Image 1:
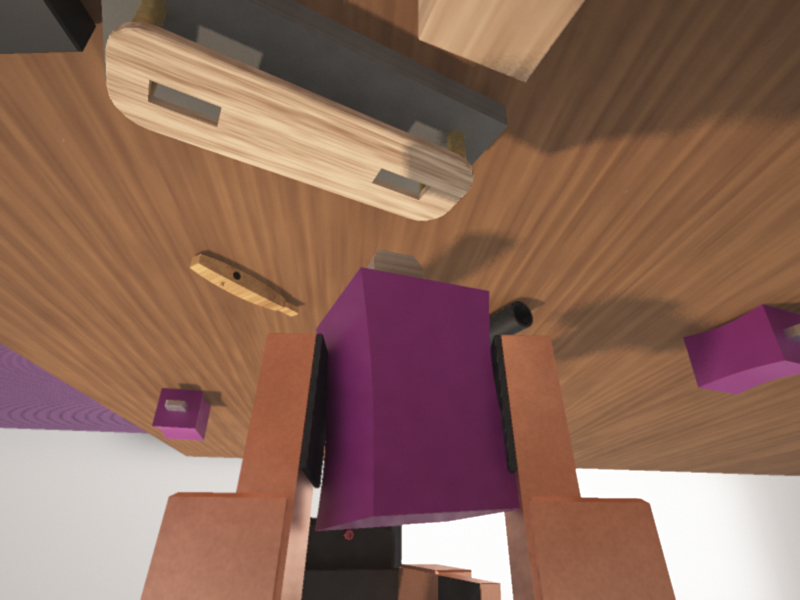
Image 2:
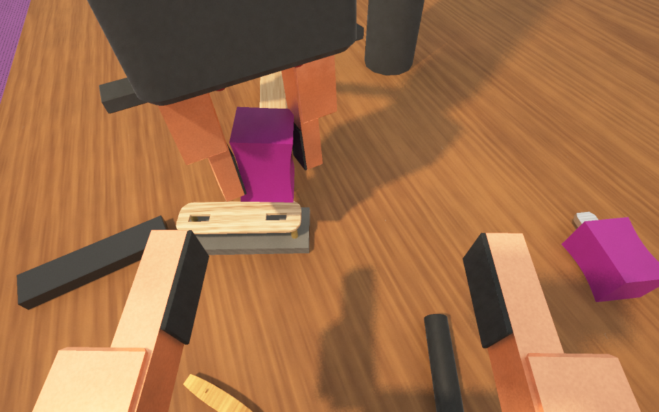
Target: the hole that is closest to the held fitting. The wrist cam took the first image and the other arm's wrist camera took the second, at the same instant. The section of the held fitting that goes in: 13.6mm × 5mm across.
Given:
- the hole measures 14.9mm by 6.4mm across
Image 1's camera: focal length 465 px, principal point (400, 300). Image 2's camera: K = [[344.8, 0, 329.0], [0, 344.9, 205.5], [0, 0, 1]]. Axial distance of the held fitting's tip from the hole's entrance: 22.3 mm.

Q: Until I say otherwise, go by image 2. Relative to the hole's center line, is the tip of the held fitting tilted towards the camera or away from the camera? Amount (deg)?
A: 1.2° towards
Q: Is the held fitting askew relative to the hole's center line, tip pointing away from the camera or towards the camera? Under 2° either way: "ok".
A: ok
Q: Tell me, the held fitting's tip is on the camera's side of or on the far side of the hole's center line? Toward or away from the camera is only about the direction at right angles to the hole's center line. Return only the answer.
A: camera's side
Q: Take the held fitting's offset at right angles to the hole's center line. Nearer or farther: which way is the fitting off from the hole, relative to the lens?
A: Nearer
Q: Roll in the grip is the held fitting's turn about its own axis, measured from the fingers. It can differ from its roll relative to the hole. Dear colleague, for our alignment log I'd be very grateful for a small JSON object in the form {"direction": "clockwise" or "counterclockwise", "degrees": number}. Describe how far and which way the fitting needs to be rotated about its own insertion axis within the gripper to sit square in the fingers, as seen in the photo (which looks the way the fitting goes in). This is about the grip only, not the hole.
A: {"direction": "counterclockwise", "degrees": 26.4}
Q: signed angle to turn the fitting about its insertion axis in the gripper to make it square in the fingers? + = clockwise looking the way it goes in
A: -26.4°
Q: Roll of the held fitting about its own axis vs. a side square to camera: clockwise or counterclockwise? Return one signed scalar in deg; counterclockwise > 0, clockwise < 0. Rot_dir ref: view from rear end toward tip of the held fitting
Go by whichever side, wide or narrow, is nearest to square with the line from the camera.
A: -7.7
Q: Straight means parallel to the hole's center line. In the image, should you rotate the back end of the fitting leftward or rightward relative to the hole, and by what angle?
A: Leftward, 5.3°
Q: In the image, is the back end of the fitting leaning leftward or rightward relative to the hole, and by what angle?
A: Rightward, 5.3°
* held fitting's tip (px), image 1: (393, 256)
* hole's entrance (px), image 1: (401, 184)
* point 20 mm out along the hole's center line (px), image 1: (400, 245)
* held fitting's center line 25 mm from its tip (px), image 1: (401, 348)
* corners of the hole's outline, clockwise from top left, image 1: (381, 168), (430, 186), (419, 200), (371, 182)
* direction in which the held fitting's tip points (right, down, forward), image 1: [-0.08, -0.88, 0.47]
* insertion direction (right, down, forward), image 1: [0.01, -0.88, 0.47]
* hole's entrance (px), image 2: (276, 216)
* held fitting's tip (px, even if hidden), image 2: (270, 199)
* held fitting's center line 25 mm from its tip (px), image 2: (267, 172)
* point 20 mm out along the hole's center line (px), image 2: (272, 199)
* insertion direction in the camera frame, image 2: [0.01, 0.61, 0.80]
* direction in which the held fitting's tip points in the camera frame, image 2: [-0.07, 0.64, 0.77]
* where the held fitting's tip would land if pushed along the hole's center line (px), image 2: (275, 219)
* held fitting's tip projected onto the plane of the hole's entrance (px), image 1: (395, 189)
